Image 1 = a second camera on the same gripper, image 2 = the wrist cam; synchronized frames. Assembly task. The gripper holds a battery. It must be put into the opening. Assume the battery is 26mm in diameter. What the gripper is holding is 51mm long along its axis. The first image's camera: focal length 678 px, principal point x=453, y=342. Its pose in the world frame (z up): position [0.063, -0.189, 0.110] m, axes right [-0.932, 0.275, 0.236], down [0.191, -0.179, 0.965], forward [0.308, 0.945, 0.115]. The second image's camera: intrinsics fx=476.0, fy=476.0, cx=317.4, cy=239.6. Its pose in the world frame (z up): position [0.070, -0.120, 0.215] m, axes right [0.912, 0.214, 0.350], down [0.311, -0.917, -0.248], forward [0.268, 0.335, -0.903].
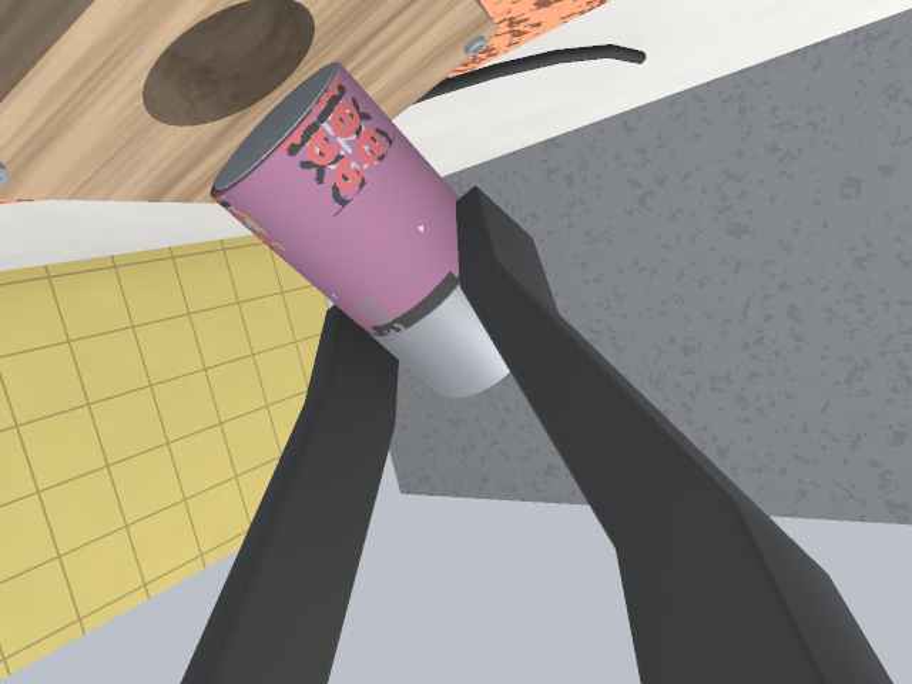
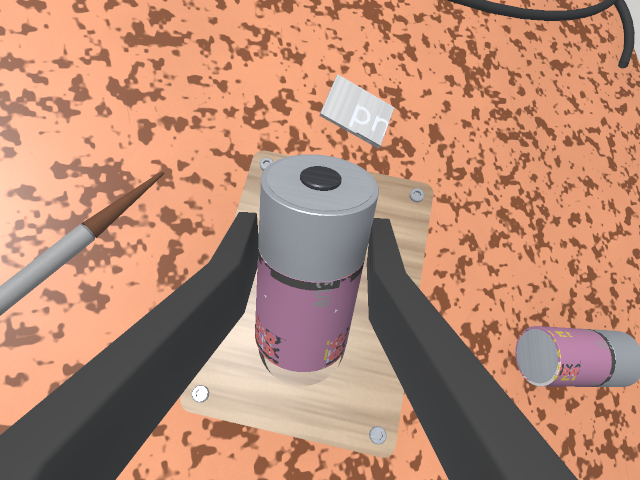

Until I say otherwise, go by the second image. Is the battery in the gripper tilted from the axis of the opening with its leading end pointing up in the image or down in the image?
Down
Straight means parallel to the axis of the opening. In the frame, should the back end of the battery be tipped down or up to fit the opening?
down
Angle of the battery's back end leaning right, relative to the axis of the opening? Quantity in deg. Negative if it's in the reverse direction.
5
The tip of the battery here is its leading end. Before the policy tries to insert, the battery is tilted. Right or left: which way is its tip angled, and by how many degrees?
Left, 5 degrees
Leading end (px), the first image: x=271, y=126
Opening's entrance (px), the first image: x=233, y=67
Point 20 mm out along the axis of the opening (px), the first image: x=310, y=187
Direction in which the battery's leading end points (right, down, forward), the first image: [-0.62, -0.59, -0.51]
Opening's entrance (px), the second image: x=301, y=340
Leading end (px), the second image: x=301, y=335
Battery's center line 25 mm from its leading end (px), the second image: x=309, y=267
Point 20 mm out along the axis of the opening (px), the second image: x=300, y=329
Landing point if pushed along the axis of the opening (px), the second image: x=301, y=340
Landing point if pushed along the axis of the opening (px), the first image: x=233, y=66
